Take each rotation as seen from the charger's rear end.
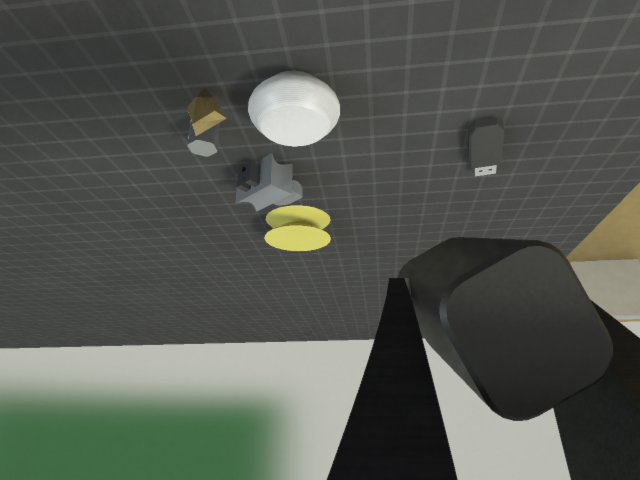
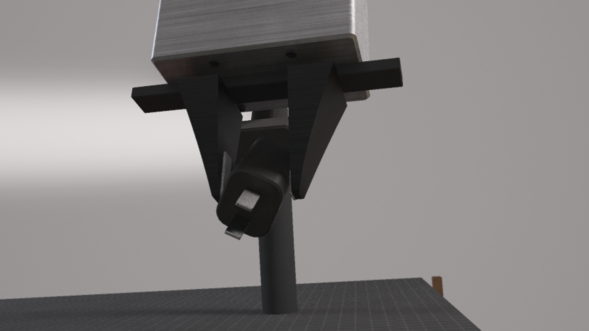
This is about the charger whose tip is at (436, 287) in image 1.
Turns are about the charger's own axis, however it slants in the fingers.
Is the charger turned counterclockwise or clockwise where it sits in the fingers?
Counterclockwise
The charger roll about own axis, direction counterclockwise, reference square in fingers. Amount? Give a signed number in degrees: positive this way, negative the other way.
30
